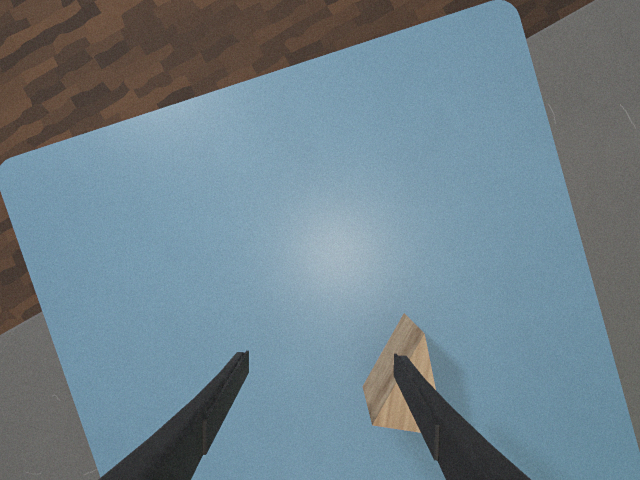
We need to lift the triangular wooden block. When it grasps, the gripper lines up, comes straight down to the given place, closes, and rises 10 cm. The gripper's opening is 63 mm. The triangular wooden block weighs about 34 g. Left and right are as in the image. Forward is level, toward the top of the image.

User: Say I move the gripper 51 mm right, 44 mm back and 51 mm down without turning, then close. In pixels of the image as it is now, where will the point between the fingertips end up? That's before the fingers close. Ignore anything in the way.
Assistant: [401, 389]

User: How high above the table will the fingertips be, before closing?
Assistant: 34 mm

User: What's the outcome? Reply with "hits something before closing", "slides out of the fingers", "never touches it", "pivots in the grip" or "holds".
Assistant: holds

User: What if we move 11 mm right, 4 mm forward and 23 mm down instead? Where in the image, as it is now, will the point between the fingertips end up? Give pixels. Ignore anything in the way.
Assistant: [342, 333]

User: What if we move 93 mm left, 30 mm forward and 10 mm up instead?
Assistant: [89, 300]

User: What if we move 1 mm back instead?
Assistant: [321, 364]

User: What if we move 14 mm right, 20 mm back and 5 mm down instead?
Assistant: [352, 401]

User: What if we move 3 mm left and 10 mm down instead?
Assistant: [315, 352]

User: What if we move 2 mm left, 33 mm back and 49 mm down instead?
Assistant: [318, 374]
